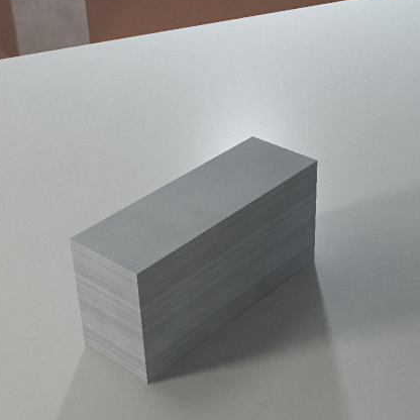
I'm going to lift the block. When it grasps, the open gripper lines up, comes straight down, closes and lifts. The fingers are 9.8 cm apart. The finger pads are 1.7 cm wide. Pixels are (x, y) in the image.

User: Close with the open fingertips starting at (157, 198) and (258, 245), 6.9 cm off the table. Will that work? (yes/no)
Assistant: yes
